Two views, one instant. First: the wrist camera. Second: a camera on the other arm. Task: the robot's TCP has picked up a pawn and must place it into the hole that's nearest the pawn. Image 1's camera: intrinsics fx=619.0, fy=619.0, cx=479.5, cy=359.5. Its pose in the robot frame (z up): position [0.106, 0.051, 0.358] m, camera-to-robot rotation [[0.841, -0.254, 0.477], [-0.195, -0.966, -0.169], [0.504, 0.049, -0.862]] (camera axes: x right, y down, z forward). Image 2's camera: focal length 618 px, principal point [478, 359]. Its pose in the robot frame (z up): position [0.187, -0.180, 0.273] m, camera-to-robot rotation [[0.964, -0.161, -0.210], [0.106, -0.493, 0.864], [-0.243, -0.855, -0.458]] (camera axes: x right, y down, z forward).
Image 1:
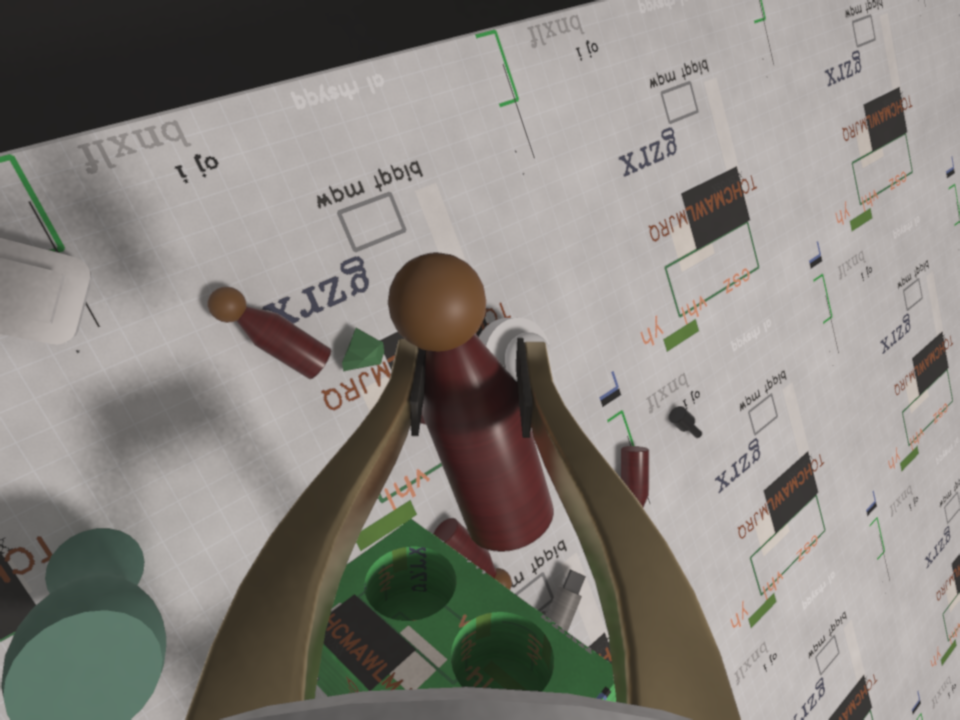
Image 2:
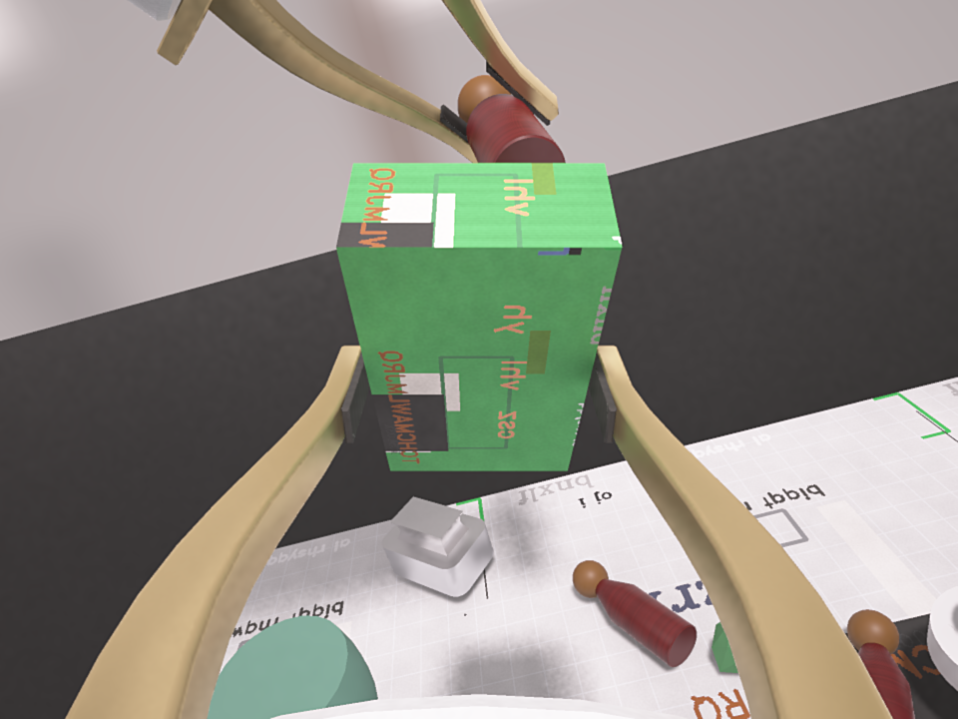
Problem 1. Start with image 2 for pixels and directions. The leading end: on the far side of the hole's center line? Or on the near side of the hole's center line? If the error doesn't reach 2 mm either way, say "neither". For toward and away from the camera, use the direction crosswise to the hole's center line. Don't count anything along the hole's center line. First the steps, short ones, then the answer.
Image 2: leading end at [528, 175], hole at [506, 261]
Image 1: leading end at [510, 518], hole at [502, 656]
Let g be the gap along the axis, d the offset away from image 2's camera, and s the offset to the right in image 2
s ≈ 6.7 mm
In image 2 it looks 22.5 mm out along the axis: 0.69 g - 0.72 d + 0.03 s = 22.5
In image 1 it looks 29.7 mm out along the axis: 0.57 g + 0.56 d + 0.61 s = 29.7
Solving: g = 38.8 mm, d = 6.2 mm
So: far side
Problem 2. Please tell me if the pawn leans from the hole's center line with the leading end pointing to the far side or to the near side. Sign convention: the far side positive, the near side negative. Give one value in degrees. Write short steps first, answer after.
Leading end at [528, 175]
50 mm back along its center line: [490, 113]
If it were straight, that would be at [520, 78]
The difference has a component of 28.7 px to the far side
At about 2.92 px/mm, that's 28.7 / 2.92 = 9.8 mm
Its back end leans asin(9.8 / 50) = 11° that way, so its leading end points to the near side
So: -11
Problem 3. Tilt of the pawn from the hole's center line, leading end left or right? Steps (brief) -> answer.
Leading end at [528, 175]
50 mm back along its center line: [490, 113]
If it were straight, that would be at [520, 78]
The difference has a component of 32.7 px left
At about 3.1 px/mm, that's 32.7 / 3.1 = 10.5 mm
Its back end leans asin(10.5 / 50) = 12° that way, so its leading end points right
So: right
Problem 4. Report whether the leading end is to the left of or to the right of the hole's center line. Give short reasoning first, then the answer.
Leading end at [528, 175], hole at [506, 261]
Gap along the axis ≈ 39.1 mm
Pushed straight in, it lands at [536, 279]
Its miss has a component of 29.6 px right
Scale that way ≈ 4.44 px/mm
Offset = 29.6 / 4.44 = 6.7 mm
So: right
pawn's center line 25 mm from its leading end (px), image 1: [483, 436]
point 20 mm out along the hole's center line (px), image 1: [505, 603]
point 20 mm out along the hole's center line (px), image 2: [503, 203]
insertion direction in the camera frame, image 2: [0.00, 0.79, -0.61]
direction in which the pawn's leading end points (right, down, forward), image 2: [0.19, 0.63, -0.75]
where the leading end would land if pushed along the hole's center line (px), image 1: [504, 625]
